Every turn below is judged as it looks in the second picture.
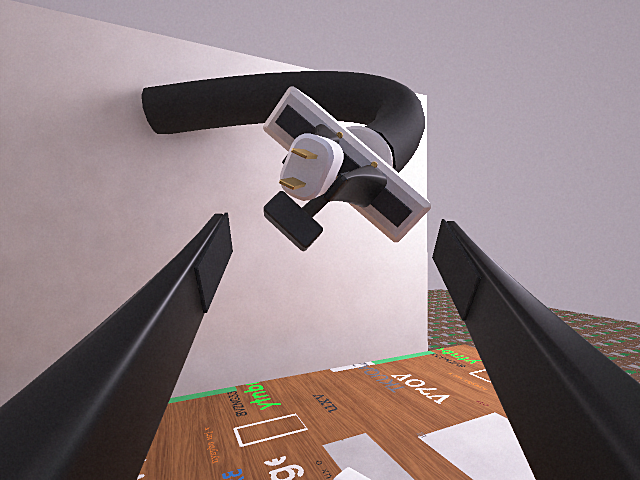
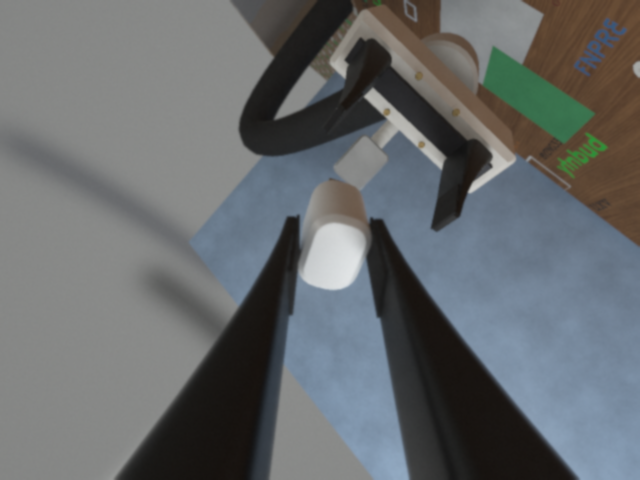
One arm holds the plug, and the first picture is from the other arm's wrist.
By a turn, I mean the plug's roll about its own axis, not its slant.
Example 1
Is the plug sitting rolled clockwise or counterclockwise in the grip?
Clockwise
